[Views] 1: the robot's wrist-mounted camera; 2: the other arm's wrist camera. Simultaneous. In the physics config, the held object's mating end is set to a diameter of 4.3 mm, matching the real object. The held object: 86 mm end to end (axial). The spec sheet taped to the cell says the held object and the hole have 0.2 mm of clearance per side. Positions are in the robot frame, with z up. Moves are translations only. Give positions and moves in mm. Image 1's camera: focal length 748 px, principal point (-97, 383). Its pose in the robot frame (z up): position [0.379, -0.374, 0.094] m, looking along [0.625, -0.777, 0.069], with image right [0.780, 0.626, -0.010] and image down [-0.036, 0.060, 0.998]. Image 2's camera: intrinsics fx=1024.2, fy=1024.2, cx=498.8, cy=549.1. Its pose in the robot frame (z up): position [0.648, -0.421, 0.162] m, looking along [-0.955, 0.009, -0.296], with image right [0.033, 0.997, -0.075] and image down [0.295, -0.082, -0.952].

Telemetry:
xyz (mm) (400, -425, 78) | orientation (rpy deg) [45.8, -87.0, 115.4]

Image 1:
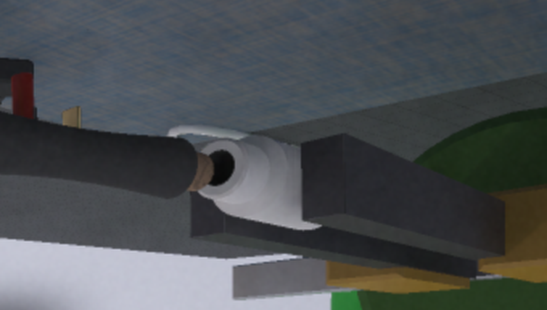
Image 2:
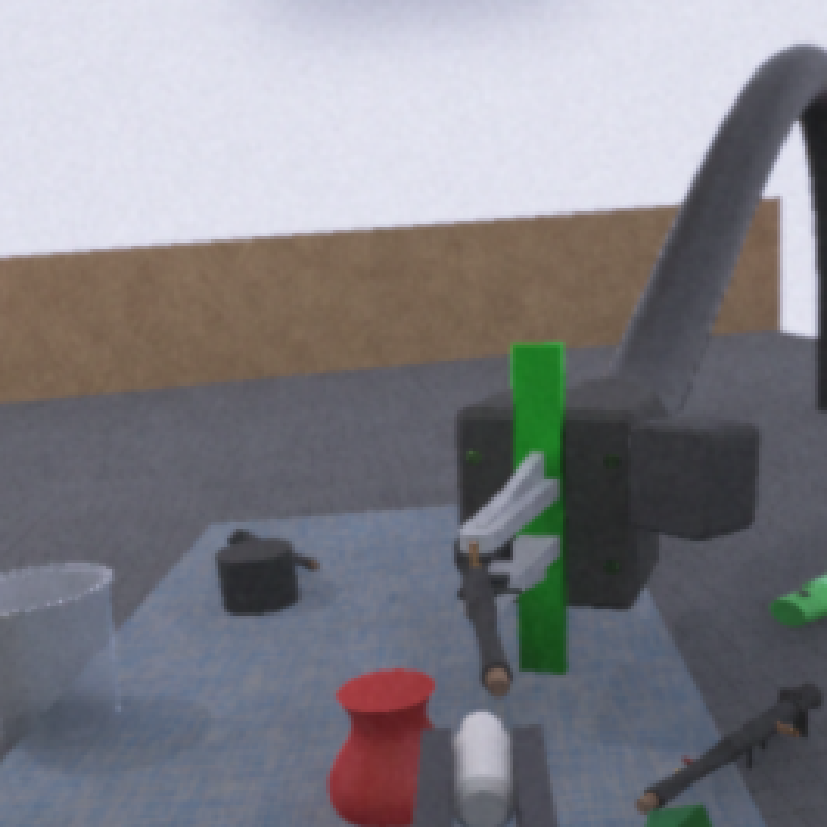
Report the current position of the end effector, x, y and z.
(400, -425, 78)
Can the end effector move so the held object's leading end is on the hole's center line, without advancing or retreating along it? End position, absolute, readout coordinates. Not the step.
(400, -429, 75)
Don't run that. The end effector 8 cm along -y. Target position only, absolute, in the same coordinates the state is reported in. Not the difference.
(400, -505, 78)
